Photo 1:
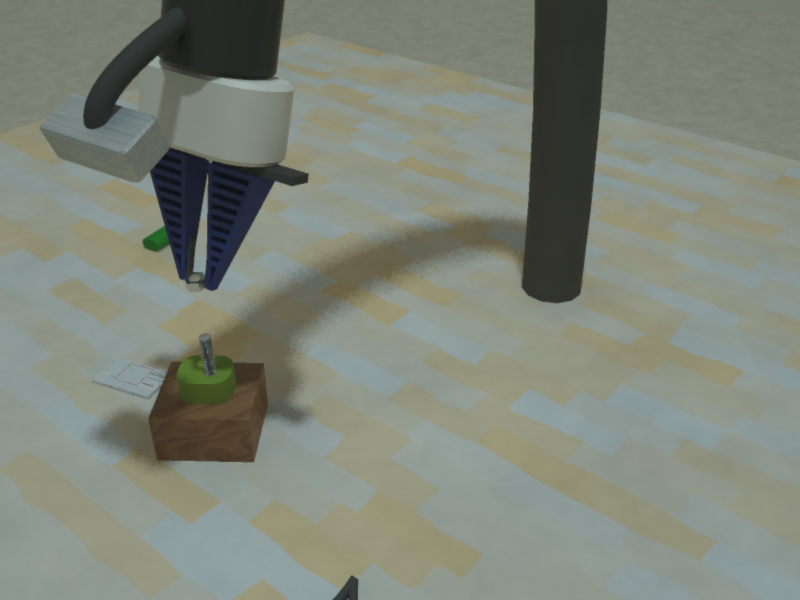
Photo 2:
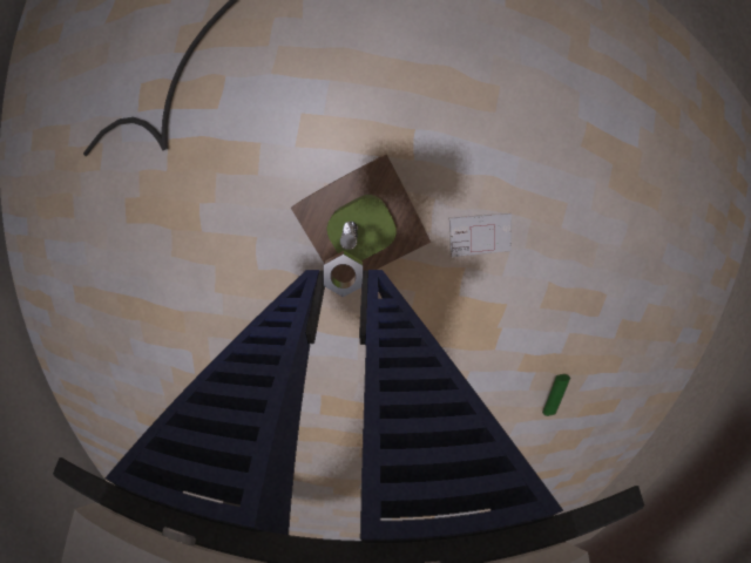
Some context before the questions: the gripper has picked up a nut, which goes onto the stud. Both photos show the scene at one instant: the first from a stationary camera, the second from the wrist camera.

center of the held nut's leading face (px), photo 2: (343,270)
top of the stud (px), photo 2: (348,241)
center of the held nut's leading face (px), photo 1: (196,286)
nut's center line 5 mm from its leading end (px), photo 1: (195,280)
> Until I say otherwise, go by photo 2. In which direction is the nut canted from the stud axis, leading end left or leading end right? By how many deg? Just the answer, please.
0°
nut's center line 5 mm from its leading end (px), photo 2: (343,274)
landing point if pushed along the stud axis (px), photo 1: (204,336)
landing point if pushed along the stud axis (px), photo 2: (348,241)
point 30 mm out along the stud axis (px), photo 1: (198,298)
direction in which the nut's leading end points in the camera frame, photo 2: [-0.06, -0.30, 0.95]
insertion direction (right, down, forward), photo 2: [-0.04, -0.38, 0.92]
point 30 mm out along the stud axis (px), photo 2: (344,262)
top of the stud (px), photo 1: (204,336)
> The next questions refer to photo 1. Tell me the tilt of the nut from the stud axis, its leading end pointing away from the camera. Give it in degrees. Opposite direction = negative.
3
